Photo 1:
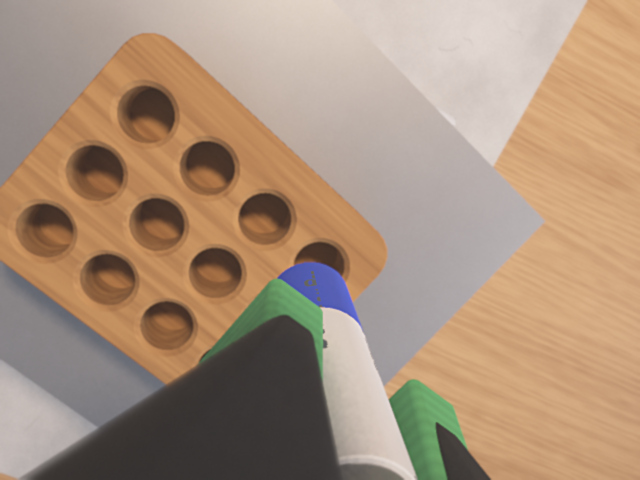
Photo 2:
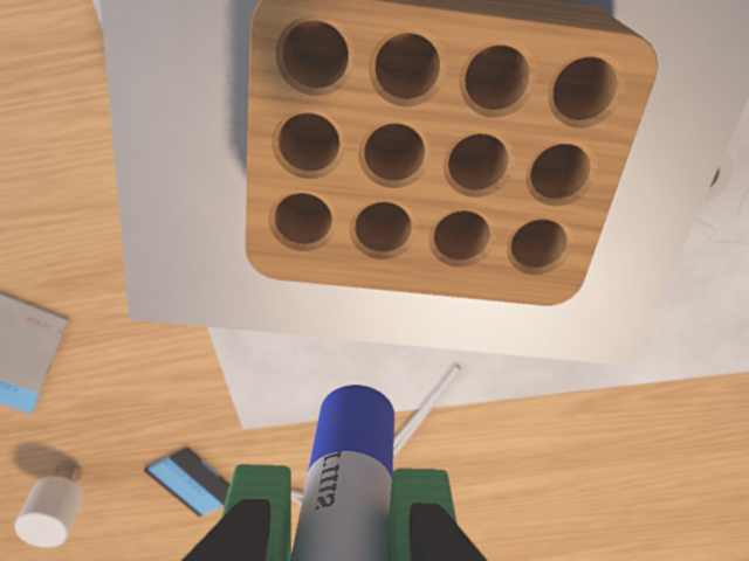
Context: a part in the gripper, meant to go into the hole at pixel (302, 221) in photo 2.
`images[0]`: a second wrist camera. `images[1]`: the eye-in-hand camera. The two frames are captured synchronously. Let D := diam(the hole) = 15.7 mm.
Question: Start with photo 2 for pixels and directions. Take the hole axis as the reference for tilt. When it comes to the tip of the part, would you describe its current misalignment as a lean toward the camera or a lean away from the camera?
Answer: Away

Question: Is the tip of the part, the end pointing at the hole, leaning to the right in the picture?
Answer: Yes

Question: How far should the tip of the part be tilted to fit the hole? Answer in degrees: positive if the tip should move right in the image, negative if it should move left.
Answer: -4°

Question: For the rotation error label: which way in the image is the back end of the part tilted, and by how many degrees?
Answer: Left, 4°

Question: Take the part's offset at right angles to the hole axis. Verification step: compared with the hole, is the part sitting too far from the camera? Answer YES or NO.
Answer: YES

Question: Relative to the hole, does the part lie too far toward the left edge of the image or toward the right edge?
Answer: It lies too far toward the right edge.

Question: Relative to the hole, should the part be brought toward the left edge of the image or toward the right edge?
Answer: It should be brought toward the left edge.

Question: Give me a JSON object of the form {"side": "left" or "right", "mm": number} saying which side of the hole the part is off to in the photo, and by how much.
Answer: {"side": "right", "mm": 16}
